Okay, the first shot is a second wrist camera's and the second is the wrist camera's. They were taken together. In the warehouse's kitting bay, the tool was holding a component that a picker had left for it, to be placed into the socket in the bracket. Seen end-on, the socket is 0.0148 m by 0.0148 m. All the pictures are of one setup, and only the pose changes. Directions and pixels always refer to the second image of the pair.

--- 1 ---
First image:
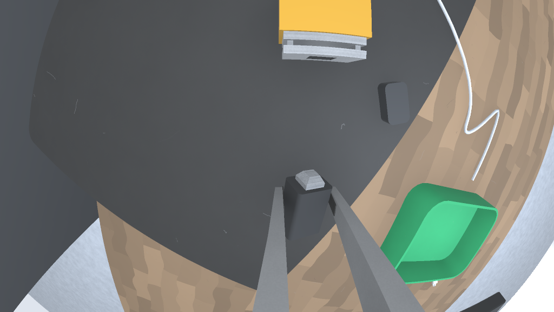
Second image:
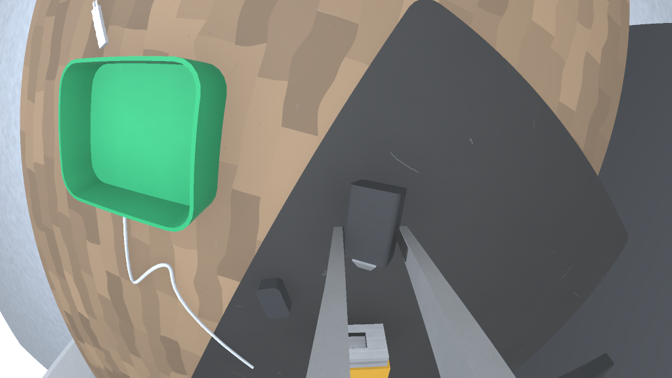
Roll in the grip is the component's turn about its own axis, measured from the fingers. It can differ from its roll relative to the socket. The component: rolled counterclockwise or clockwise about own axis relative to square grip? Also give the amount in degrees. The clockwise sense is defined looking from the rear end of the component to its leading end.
clockwise, 24°
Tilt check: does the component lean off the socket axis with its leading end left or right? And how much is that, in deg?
left, 6°
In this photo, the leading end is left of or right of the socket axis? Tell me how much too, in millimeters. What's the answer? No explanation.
right, 3.3 mm
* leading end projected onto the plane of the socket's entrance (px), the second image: (360, 342)

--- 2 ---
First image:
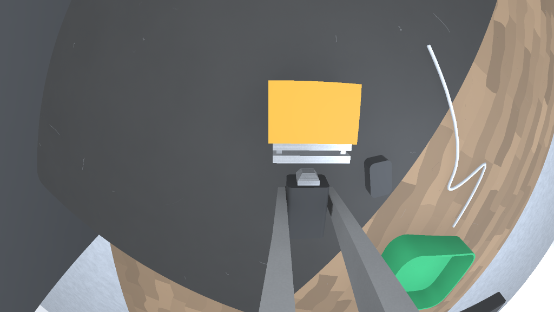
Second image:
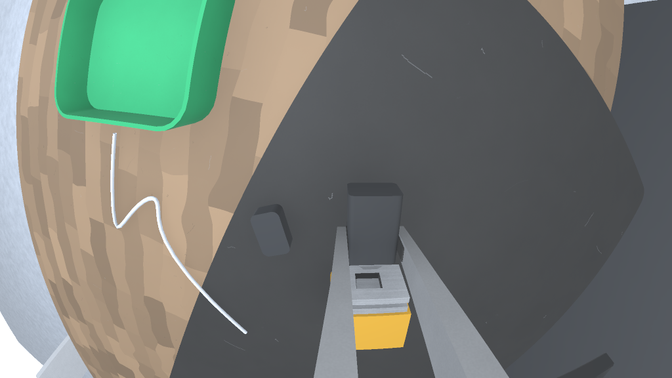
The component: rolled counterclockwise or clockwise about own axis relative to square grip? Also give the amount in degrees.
0°
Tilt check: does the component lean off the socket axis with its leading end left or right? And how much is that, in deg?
0°
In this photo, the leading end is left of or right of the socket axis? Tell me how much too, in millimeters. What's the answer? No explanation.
0.0 mm
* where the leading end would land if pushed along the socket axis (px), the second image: (368, 280)

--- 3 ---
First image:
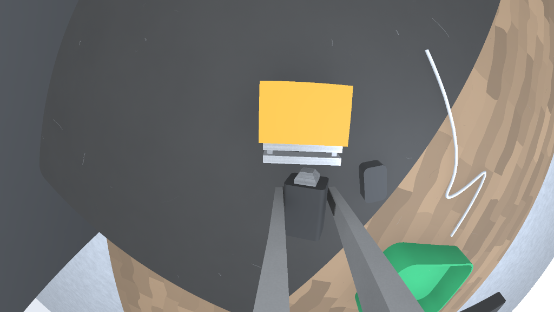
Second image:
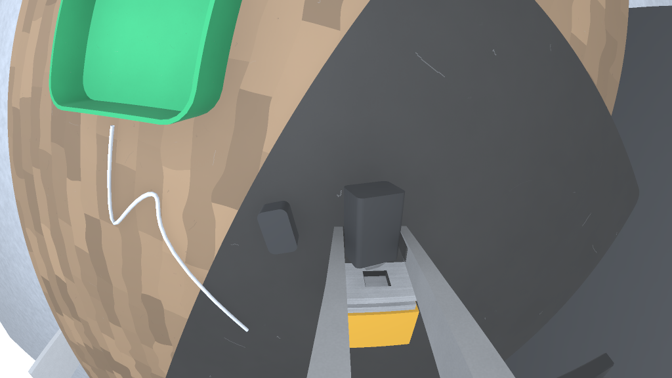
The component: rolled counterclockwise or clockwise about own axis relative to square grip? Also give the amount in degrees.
counterclockwise, 20°
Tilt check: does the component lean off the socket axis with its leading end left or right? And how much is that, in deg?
right, 2°
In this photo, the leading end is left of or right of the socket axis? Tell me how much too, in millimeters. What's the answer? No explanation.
left, 5.0 mm
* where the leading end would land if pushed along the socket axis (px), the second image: (368, 278)
